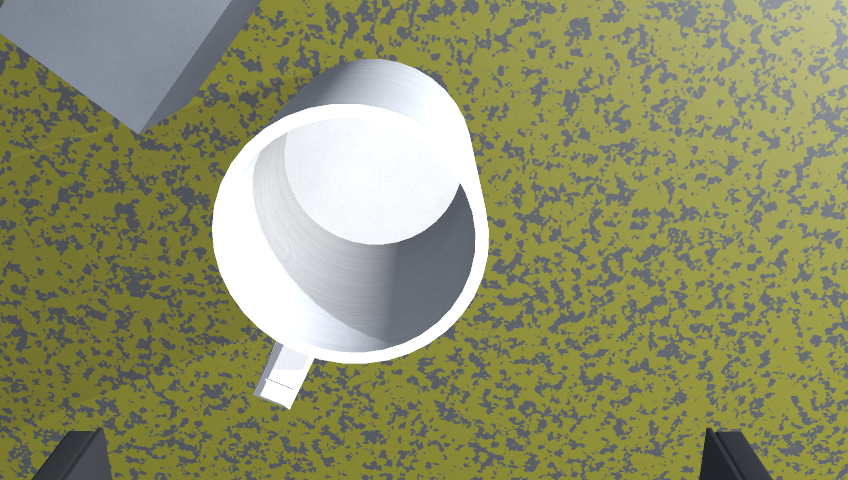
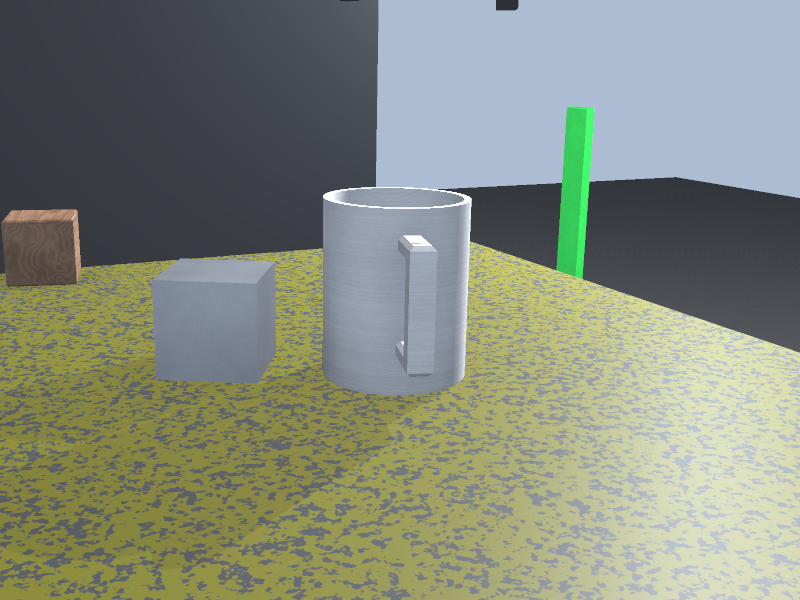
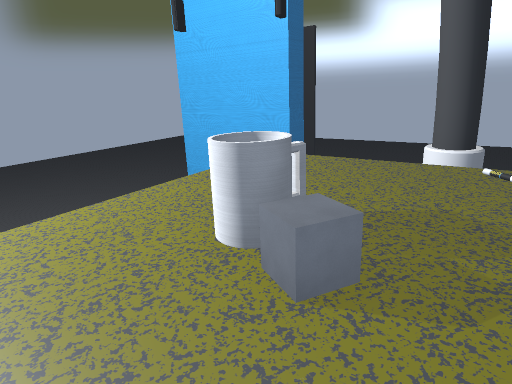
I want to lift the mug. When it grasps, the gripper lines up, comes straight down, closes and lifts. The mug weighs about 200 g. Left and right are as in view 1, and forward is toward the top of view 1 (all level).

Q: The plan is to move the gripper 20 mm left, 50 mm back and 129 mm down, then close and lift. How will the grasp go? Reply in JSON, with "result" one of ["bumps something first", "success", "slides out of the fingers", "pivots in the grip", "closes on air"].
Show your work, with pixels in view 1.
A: Open fingertips: (223, 346) and (493, 346)
Their height above the table: 50 mm
Way in: clear.
The fingers overlap it by 27 mm from their tips.
Width at the pads: 14 mm
Once gripped, the pads press on it head-on.
Weight: about 200 g
Center of mass: (358, 204), 51 mm horizontally from the middle of where it's gripped
The pads can hold that.
Answer: {"result": "success"}
